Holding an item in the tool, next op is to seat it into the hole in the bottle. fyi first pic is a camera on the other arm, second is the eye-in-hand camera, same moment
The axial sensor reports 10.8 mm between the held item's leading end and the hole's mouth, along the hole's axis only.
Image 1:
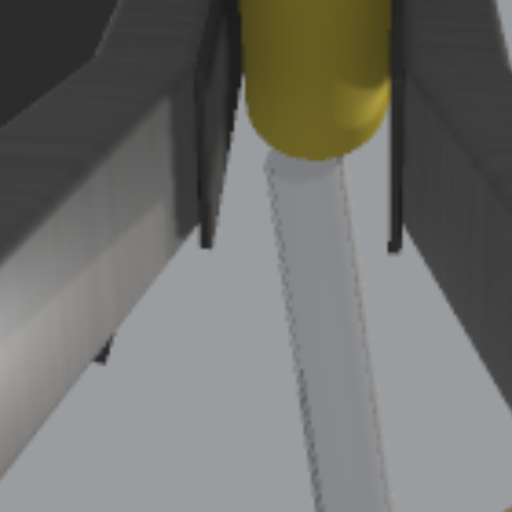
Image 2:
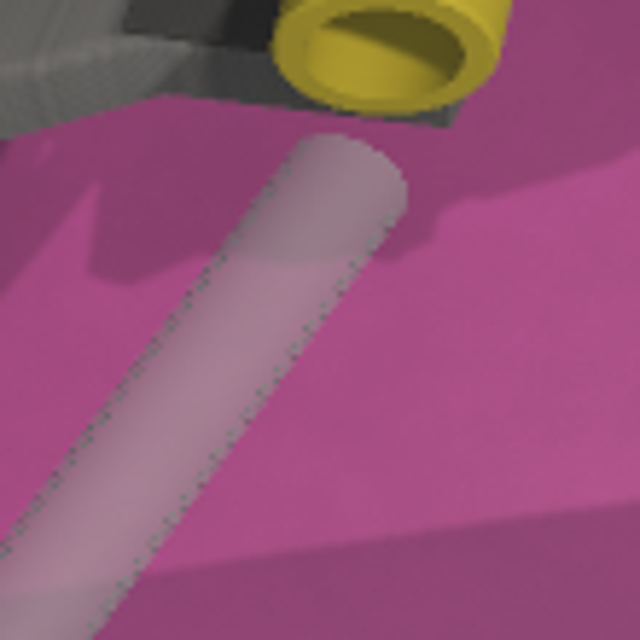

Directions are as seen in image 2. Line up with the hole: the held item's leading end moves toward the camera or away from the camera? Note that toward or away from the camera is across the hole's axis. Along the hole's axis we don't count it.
Toward

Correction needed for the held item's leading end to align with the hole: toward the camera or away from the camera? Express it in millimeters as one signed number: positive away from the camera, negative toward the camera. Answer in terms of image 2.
-2

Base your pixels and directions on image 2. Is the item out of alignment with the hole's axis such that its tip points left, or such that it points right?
Right

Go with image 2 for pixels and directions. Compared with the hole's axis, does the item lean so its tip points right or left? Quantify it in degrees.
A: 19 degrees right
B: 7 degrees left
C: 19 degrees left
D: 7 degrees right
A
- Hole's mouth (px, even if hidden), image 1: (317, 96)
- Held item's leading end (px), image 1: (304, 156)
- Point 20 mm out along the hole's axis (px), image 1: (319, 198)
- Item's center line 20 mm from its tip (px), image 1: (324, 295)
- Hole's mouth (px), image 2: (381, 56)
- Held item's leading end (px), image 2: (349, 178)
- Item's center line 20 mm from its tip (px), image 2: (219, 354)
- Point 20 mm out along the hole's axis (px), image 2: (330, 263)
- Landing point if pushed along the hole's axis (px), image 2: (376, 68)
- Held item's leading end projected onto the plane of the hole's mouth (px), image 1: (303, 99)

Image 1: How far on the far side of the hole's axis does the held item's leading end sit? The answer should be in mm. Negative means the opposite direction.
0

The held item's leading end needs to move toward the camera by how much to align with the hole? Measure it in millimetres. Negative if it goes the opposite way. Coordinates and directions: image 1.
0
